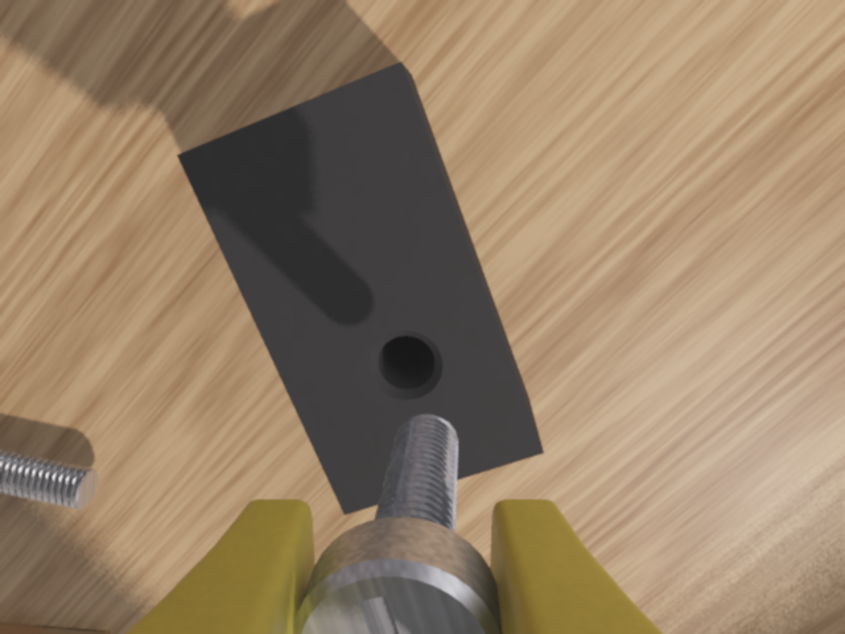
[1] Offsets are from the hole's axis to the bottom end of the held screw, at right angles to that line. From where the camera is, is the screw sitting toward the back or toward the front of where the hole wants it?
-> back
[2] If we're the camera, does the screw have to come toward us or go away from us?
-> toward us
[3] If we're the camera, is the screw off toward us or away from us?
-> away from us
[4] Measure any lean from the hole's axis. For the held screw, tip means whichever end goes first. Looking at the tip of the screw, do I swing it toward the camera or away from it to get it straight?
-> Toward
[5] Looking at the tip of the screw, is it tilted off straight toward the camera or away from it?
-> Away
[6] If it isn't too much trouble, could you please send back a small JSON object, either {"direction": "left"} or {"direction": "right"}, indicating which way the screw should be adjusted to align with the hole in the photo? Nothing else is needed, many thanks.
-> {"direction": "left"}
